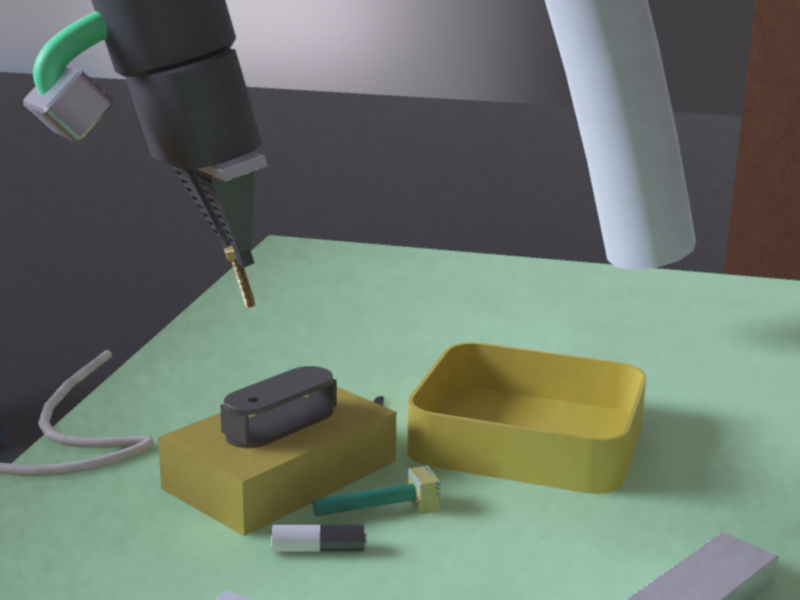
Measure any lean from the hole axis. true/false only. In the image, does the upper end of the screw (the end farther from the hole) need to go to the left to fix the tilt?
false

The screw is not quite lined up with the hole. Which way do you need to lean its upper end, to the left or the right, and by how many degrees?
To the right, 15°
